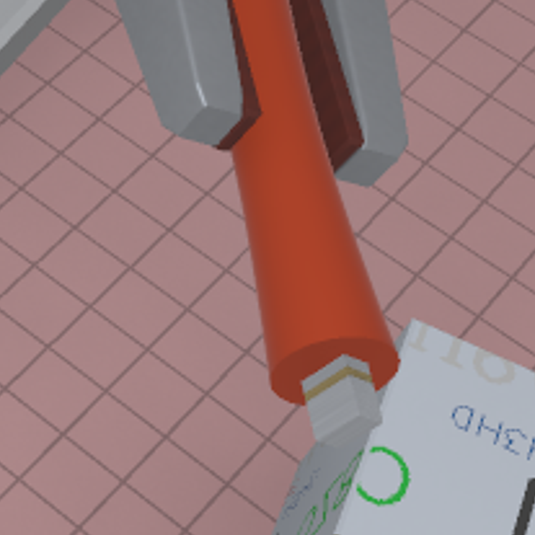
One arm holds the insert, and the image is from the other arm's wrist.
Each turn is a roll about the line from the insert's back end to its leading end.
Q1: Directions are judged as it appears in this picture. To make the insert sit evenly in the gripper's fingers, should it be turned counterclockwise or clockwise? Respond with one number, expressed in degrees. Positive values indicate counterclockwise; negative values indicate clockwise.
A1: 9
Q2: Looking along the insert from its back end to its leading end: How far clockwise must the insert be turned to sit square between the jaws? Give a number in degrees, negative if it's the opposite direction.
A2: 9
